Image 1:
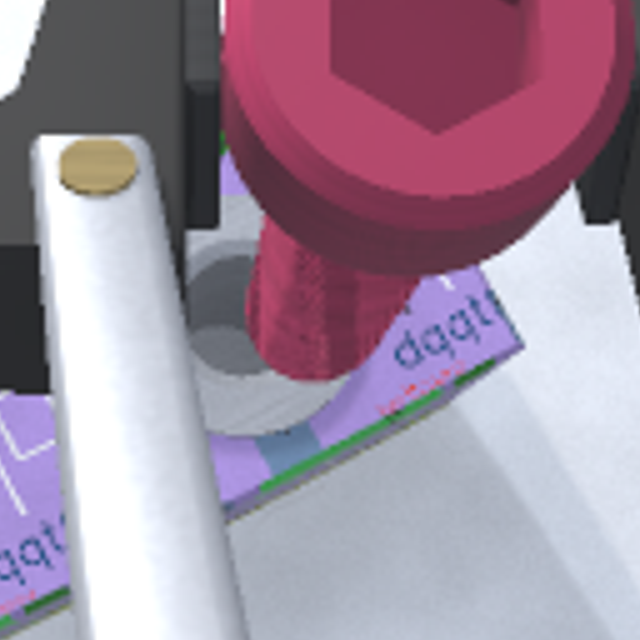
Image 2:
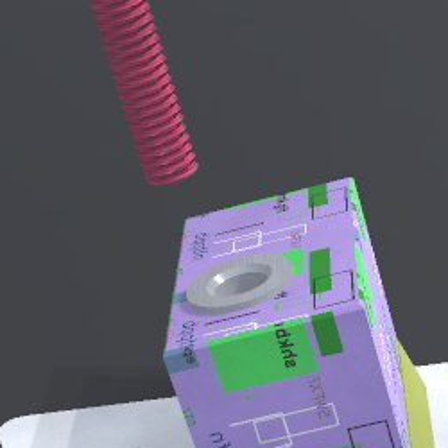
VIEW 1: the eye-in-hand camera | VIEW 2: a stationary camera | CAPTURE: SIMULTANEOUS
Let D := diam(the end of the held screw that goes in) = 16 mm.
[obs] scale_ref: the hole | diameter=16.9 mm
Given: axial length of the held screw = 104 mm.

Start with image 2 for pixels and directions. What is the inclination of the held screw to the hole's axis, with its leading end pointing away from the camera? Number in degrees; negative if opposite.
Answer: -1
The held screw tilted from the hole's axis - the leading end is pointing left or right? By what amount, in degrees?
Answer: 1 deg left
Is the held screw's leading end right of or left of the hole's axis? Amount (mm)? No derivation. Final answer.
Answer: 9.0 mm left
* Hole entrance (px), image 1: (242, 313)
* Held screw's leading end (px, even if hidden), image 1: (313, 317)
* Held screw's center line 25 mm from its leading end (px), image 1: (330, 275)
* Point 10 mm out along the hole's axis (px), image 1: (247, 300)
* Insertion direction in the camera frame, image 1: [-0.07, 0.35, 0.94]
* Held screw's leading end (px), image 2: (172, 175)
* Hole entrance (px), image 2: (239, 279)
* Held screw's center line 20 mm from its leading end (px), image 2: (152, 109)
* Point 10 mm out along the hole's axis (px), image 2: (229, 250)
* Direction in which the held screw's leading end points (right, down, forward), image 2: [0.24, 0.85, 0.47]
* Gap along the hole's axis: 37.7 mm
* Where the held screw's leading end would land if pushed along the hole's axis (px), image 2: (210, 289)
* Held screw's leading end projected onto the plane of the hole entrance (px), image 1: (285, 364)
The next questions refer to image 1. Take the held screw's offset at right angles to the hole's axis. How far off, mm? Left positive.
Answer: -5.8 mm
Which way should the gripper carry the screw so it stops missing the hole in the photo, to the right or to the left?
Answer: It should carry it to the left.
